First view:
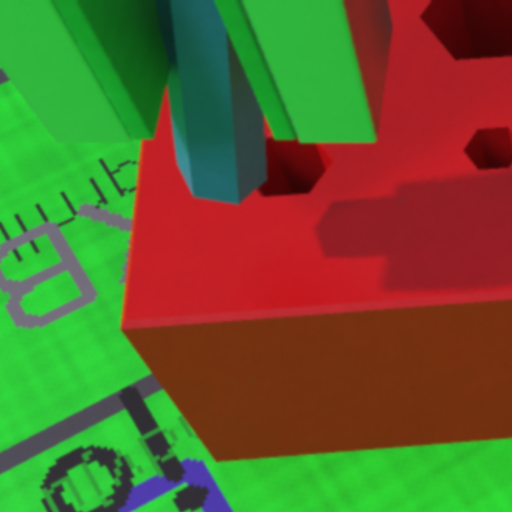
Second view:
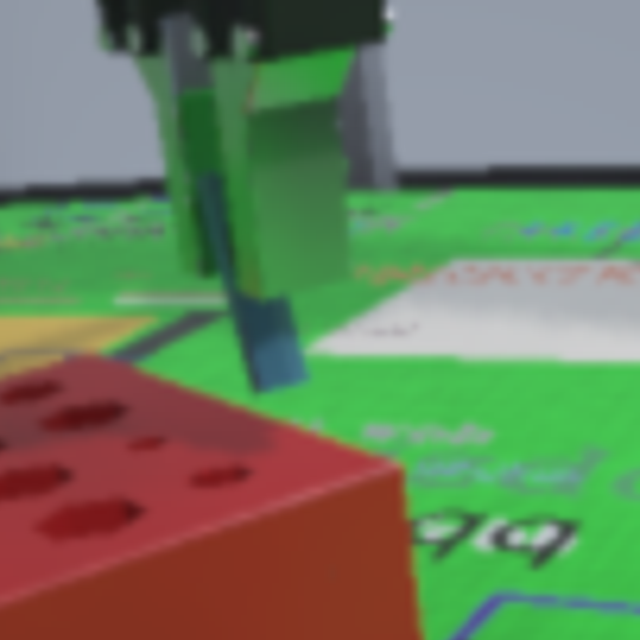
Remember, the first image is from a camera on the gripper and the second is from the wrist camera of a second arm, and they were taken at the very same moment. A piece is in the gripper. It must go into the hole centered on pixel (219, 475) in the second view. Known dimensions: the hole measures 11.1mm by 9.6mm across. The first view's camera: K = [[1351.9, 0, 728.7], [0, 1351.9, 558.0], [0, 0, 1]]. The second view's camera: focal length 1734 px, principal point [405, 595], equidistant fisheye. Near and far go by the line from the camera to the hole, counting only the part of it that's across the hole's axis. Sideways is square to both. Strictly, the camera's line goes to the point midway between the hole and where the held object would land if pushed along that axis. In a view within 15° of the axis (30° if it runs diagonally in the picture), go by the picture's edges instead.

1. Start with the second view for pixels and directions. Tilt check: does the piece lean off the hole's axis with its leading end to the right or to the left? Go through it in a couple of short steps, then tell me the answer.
Leading end at [281, 388]
10 mm back along its center line: [265, 328]
If it were straight, that would be at [272, 328]
The difference has a component of 7.2 px to the left
At about 6.3 px/mm, that's 7.2 / 6.3 = 1.1 mm
Its rear end leans asin(1.1 / 10) = 6° that way, so its leading end points to the right
Answer: Right
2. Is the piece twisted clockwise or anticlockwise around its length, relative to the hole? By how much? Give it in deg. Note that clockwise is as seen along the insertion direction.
Clockwise, 5°
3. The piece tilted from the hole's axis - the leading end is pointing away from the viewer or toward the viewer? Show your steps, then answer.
If it were straight, the piece would be seen about 74° from end-on
It's seen about 88° from end-on
Its rear end leans 88 - 74 = 14° away from the viewer, so its leading end points toward the viewer
Answer: Toward
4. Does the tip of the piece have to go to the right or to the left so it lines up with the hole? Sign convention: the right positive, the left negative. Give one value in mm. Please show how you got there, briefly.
Leading end at [281, 388], hole at [219, 475]
Gap along the axis ≈ 12.2 mm
Pushed straight in, it lands at [290, 460]
Its miss has a component of 73.0 px to the right
Scale that way ≈ 6.2 px/mm
Offset = 73.0 / 6.2 = 11.8 mm
Answer: -11.8
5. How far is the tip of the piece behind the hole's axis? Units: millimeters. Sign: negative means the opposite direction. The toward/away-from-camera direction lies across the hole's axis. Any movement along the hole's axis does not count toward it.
2.5
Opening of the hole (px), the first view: [287, 163]
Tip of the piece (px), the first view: [222, 171]
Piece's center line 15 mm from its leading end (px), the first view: [213, 77]
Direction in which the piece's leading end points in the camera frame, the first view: [-0.27, 0.41, 0.87]
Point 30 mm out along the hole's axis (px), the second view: [192, 295]
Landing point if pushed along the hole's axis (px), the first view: [256, 239]
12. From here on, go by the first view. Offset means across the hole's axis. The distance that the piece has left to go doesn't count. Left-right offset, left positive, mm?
7.4 mm
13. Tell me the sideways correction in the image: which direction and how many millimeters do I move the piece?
Right, 7.4 mm
